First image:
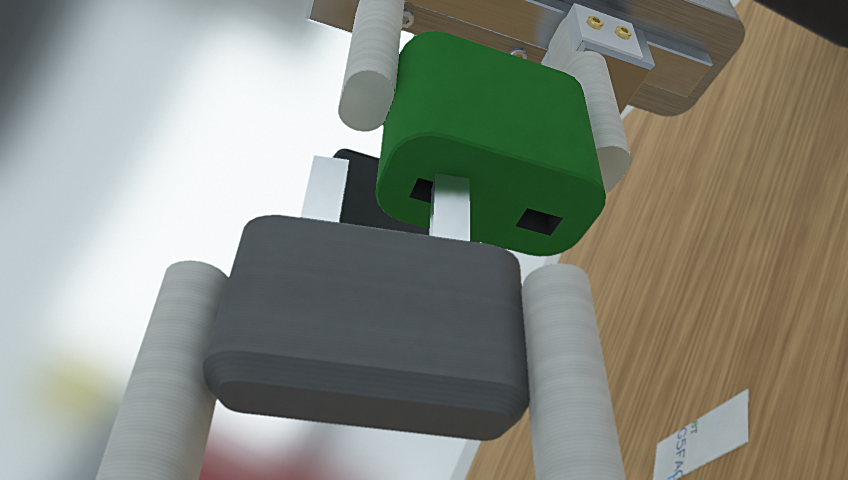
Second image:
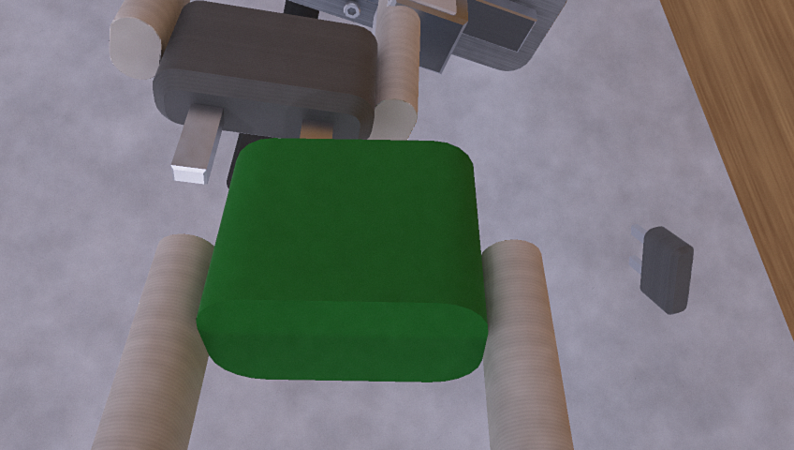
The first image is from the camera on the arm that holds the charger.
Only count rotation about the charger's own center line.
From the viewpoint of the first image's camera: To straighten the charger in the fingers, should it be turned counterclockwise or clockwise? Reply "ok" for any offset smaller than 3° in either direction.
counterclockwise
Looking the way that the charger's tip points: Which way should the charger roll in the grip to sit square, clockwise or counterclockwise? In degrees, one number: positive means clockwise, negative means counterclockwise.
-10
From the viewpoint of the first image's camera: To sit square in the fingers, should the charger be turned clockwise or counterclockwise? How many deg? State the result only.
counterclockwise, 10°
